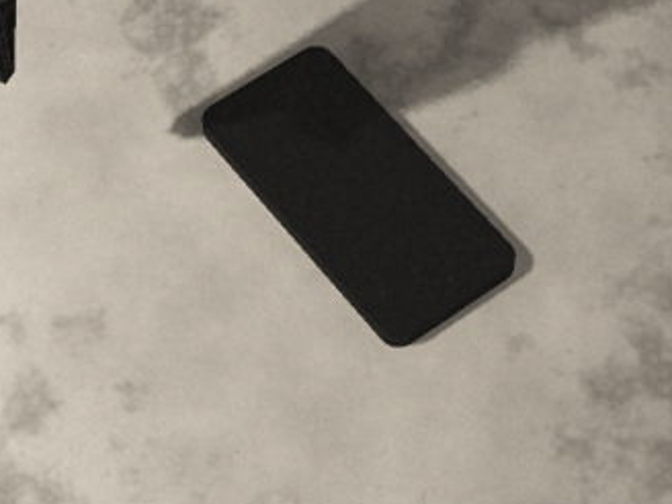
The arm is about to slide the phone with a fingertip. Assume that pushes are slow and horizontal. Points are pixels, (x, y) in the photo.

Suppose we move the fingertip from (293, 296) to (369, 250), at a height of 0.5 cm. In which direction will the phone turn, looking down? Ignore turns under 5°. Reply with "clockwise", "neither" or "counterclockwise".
counterclockwise
